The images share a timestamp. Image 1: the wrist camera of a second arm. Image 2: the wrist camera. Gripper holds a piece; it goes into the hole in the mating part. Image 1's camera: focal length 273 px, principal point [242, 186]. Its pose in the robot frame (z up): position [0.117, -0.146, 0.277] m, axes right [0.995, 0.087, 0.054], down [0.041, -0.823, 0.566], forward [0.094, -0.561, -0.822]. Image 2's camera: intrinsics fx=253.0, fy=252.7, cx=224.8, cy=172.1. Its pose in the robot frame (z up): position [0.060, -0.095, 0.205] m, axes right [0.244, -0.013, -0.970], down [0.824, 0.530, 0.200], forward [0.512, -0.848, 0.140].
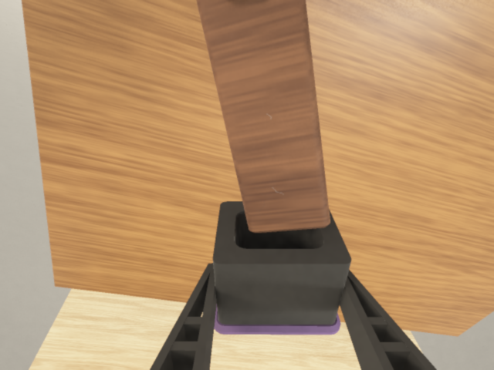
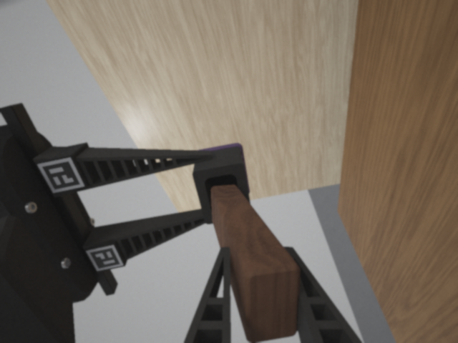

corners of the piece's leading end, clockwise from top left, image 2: [212, 187], [235, 185], [235, 219], [214, 221]
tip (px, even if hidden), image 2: [224, 204]
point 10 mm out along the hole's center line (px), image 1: [279, 195]
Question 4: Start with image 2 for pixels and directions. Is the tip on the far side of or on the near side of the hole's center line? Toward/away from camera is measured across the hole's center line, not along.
far side
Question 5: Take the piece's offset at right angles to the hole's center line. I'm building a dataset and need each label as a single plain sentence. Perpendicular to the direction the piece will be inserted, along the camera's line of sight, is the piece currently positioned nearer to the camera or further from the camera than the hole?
It is positioned further from the camera.
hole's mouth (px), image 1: [277, 227]
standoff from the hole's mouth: 3.0 mm
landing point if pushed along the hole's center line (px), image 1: [288, 228]
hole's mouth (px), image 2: [223, 195]
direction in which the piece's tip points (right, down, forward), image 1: [0.21, 0.92, 0.34]
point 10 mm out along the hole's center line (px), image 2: [224, 207]
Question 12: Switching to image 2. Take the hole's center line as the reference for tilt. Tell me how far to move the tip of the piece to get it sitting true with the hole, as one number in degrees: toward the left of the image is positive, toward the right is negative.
-8°
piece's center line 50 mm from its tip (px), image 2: [251, 260]
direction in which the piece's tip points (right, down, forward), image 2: [-0.16, -0.22, 0.96]
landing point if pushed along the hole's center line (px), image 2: [224, 200]
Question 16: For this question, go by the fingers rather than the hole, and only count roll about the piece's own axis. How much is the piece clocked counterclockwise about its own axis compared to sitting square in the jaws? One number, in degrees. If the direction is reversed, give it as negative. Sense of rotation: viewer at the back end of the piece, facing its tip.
1
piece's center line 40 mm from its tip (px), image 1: [260, 46]
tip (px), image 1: [289, 219]
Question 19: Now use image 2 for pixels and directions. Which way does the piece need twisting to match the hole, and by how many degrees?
Counterclockwise, 10°
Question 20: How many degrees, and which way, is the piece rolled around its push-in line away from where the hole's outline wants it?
10° clockwise.
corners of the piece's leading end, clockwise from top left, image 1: [259, 212], [323, 206], [327, 227], [252, 233]
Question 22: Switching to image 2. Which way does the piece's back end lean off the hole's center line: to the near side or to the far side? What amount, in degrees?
near side, 13 degrees
